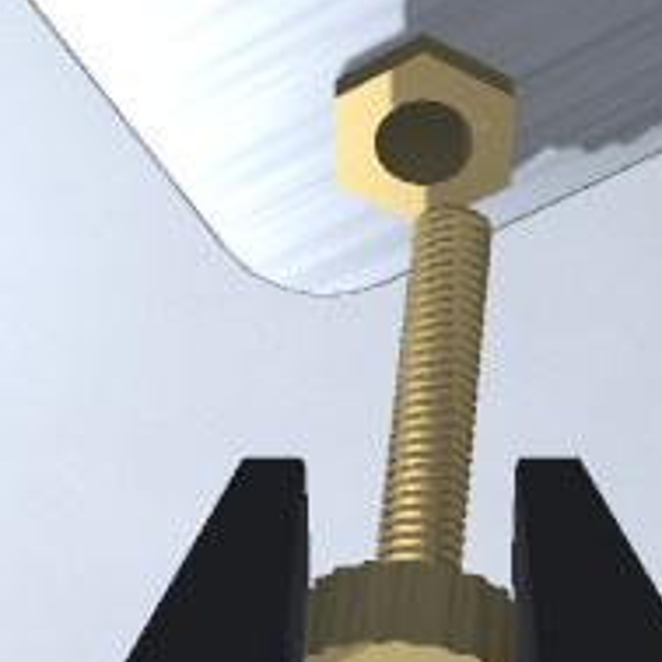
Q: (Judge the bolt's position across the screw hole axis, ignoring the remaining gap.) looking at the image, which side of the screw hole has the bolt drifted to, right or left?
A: right
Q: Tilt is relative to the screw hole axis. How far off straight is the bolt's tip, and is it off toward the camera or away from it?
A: 20°, toward the camera
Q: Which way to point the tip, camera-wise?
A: Away from the camera.
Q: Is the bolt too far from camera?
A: Yes
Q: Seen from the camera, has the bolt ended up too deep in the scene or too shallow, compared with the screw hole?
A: Too deep
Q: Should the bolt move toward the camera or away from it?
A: toward
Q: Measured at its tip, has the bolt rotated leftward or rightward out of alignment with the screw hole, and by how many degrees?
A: Rightward, 6°
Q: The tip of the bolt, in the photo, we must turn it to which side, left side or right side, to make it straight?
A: left
